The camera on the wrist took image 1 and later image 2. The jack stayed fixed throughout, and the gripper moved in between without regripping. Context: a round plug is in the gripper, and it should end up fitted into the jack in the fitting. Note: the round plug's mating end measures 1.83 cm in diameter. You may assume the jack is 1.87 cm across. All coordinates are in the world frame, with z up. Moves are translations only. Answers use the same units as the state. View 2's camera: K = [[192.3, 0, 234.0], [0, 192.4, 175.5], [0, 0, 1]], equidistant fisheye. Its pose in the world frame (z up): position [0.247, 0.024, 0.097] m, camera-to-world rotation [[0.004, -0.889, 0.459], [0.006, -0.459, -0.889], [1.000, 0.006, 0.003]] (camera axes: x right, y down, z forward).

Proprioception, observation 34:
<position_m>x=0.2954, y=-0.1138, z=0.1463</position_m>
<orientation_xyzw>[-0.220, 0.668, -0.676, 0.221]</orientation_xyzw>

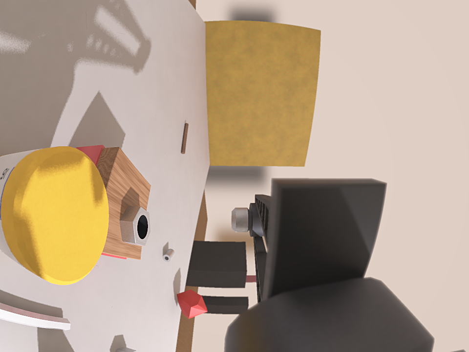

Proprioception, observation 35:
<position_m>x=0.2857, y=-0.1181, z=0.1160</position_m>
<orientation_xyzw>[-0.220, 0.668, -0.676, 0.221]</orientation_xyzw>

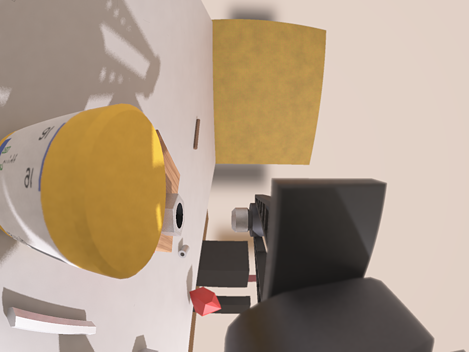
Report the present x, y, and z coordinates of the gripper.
x=0.2857, y=-0.1181, z=0.1160

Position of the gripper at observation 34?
x=0.2954, y=-0.1138, z=0.1463

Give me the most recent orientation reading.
[-0.220, 0.668, -0.676, 0.221]
